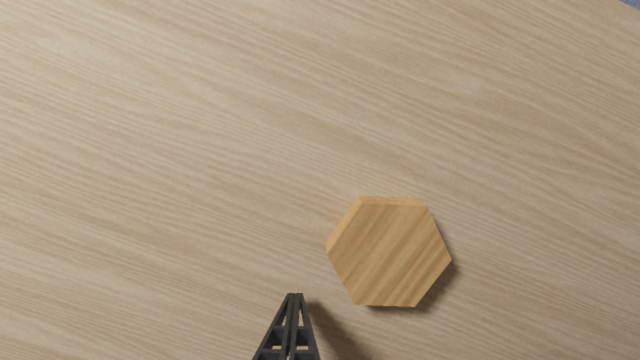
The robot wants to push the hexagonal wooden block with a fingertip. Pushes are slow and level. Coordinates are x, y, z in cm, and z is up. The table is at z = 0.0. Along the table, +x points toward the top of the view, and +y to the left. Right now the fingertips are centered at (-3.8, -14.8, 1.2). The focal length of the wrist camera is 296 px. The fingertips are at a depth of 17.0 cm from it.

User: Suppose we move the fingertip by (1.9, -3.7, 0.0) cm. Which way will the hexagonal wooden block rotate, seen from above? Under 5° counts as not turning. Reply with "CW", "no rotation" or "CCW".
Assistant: no rotation

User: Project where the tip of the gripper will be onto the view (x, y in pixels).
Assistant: (360, 266)

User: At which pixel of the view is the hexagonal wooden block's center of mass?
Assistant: (386, 250)

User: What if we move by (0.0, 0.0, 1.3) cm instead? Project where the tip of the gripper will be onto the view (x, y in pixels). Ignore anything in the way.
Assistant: (293, 311)
